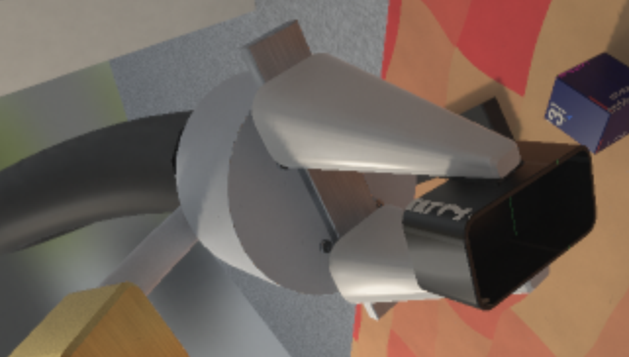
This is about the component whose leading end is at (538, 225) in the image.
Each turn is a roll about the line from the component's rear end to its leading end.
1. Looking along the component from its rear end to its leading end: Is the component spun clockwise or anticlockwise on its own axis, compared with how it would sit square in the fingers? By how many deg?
Anticlockwise, 8°
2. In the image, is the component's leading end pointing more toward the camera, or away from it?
Toward
